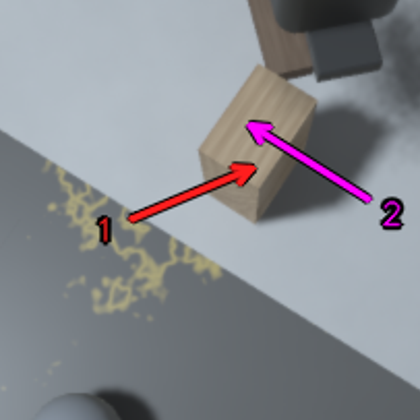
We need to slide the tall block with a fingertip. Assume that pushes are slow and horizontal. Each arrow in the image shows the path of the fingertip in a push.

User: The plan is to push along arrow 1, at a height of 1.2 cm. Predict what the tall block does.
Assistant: It slides along with almost no turn.
